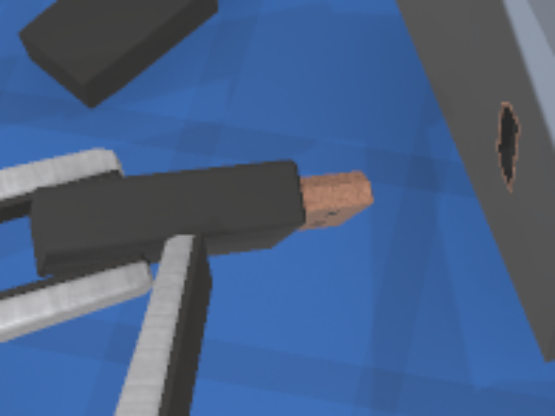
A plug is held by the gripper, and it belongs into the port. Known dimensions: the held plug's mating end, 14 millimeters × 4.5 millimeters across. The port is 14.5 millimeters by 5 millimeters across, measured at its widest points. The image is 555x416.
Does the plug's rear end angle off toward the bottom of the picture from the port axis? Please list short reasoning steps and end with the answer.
Tip at (353, 197)
30 mm back along its center line: (110, 226)
If it were straight, that would be at (117, 263)
The difference has a component of 37.2 px toward the top of the picture
At about 8.46 px/mm, that's 37.2 / 8.46 = 4.4 mm
Its rear end leans asin(4.4 / 30) = 8° that way, so its tip points toward the bottom of the picture
So: No
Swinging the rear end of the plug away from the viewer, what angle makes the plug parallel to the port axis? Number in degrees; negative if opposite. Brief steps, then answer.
If it were straight, the plug would be seen about 84° from end-on
It's seen about 71° from end-on
Its rear end leans 84 - 71 = 13° toward the viewer, so its tip points away from the viewer
So: 13
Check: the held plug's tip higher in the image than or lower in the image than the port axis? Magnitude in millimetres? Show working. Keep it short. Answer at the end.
Tip at (353, 197), port at (507, 143)
Gap along the axis ≈ 20.5 mm
Pushed straight in, it lands at (507, 154)
Its miss has a component of 10.1 px toward the bottom of the picture
Scale that way ≈ 7.88 px/mm
Offset = 10.1 / 7.88 = 1.3 mm
So: 1.3 mm lower
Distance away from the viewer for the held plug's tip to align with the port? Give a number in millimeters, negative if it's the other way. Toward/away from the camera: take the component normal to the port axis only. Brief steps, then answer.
Tip at (353, 197), port at (507, 143)
Gap along the axis ≈ 20.5 mm
Pushed straight in, it lands at (507, 154)
Its miss has a component of 2.8 px away from the viewer
Scale that way ≈ 1.92 px/mm
Offset = 2.8 / 1.92 = 1.5 mm
So: -1.5
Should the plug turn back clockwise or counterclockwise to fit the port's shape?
counterclockwise
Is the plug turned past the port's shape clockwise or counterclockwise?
clockwise
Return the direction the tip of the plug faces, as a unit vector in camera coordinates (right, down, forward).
[0.92, -0.13, 0.37]
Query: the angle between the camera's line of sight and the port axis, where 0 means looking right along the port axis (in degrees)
76
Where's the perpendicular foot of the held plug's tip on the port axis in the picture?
(352, 186)
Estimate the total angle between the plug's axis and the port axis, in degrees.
16
